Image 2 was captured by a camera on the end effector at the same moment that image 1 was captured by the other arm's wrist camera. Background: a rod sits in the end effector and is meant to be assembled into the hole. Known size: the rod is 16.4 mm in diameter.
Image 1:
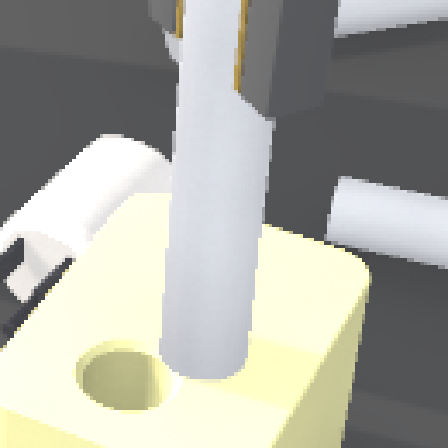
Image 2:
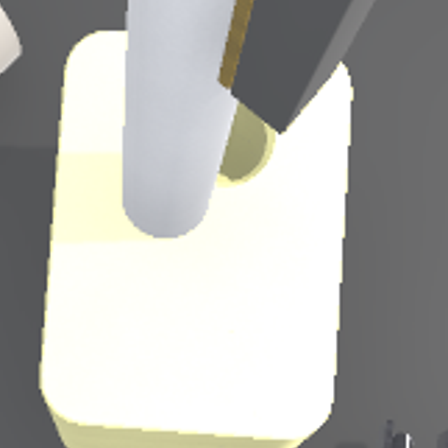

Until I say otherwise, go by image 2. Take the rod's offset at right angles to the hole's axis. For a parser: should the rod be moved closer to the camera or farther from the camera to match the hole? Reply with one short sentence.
It should be moved farther from the camera.

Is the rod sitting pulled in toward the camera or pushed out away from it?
Pulled in toward the camera, 12.8 mm.

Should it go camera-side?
No.

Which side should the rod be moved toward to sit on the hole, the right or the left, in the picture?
right

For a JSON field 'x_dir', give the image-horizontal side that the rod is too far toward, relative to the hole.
left

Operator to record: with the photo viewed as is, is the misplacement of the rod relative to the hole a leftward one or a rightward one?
Leftward
